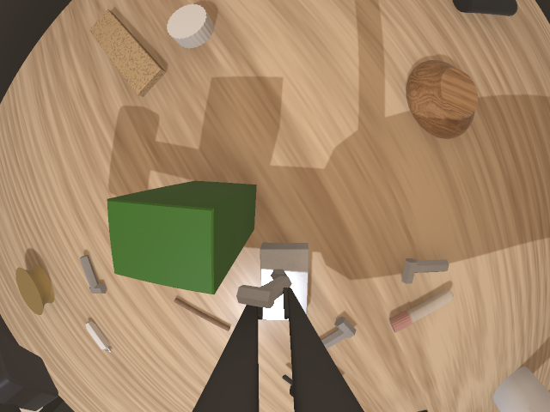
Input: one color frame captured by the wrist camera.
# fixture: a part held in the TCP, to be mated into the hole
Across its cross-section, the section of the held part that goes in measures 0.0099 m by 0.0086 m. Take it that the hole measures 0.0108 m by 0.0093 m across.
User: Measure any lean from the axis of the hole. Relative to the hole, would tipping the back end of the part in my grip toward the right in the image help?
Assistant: Yes
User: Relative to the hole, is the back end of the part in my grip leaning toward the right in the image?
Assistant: No
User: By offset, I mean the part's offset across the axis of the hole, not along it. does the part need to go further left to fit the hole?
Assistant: yes
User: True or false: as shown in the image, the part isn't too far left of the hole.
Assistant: True
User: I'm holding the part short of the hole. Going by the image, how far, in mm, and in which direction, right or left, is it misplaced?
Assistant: 4.1 mm, right
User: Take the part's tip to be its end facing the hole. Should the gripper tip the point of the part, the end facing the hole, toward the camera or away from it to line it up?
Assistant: Toward the camera
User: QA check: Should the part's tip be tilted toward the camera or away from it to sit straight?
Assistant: The tip should be tilted 12° toward the camera.
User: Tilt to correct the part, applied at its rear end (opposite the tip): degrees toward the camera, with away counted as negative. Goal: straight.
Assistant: -12°
